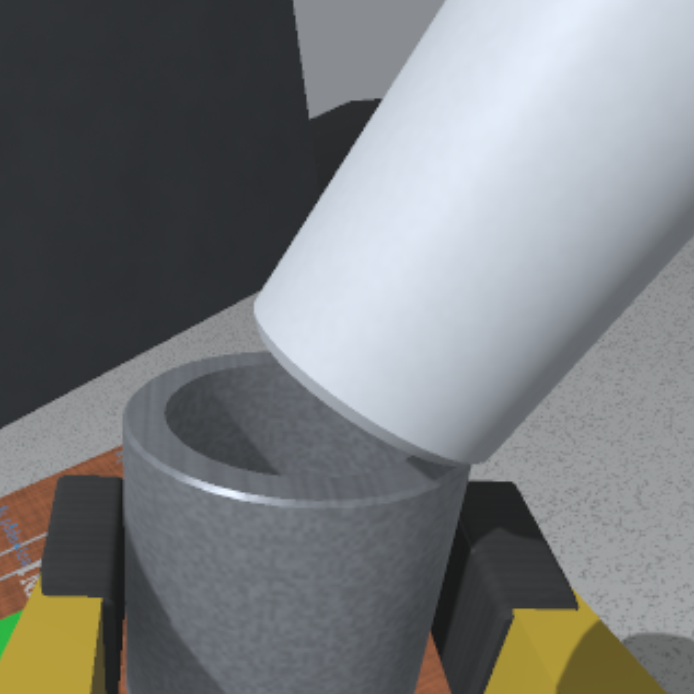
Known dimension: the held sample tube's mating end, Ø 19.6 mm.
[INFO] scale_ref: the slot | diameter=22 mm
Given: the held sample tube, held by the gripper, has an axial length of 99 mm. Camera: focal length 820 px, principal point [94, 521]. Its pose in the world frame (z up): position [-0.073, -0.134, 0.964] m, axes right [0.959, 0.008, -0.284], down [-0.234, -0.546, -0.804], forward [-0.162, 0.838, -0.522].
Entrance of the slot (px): [293, 413]
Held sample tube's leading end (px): [362, 385]
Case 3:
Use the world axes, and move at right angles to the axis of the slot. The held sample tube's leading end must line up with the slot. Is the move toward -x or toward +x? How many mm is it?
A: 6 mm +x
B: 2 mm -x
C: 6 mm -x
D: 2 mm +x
B
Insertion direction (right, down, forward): [0.03, 0.84, 0.55]
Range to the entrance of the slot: 7.3 cm
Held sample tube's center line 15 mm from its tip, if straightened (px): [398, 160]
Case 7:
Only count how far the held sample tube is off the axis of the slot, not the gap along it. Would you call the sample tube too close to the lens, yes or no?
Yes
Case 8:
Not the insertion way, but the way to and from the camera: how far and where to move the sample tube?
8 mm farther from the camera
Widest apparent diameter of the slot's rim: 263 px
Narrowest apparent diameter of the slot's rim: 112 px
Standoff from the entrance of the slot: 7 mm
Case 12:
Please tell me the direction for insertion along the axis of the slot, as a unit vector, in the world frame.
[-0.25, 0.00, -0.97]
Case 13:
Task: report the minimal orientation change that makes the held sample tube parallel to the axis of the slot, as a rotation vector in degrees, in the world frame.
[-3, -28, 1]
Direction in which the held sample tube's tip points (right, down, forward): [-0.45, 0.72, 0.53]
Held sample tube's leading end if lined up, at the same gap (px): [301, 340]
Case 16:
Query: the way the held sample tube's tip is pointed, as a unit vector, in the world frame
[-0.68, 0.04, -0.73]
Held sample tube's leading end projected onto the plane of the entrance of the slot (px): [350, 465]
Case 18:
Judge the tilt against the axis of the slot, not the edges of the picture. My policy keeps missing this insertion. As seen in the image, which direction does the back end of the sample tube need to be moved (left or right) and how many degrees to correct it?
Left, 28 degrees
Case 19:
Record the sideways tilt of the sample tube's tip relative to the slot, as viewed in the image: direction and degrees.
Left, 28°
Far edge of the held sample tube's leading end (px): [358, 349]
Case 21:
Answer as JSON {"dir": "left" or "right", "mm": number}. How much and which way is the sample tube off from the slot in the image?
{"dir": "right", "mm": 5}
